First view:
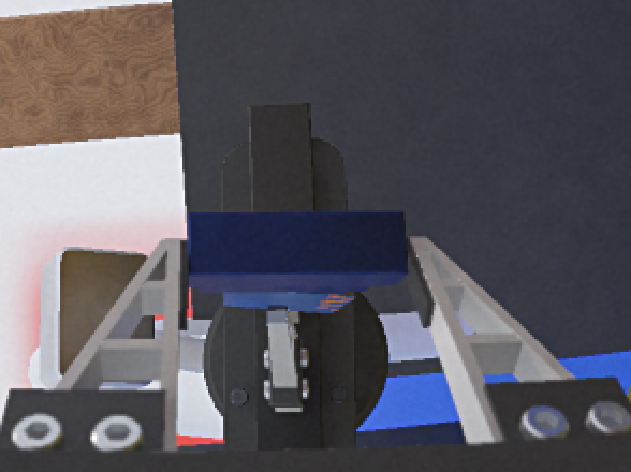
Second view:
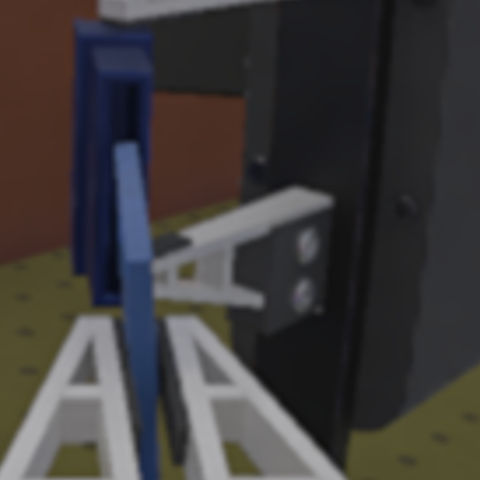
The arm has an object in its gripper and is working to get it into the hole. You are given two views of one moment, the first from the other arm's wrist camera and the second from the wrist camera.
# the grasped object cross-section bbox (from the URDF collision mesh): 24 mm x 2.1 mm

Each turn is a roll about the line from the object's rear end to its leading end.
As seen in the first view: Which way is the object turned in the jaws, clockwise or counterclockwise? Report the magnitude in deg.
Clockwise, 5°
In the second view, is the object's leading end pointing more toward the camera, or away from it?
Away
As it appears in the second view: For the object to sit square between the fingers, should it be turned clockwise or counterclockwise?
Clockwise
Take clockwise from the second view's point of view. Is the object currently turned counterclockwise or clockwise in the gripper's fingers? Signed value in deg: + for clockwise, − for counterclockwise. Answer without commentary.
-5
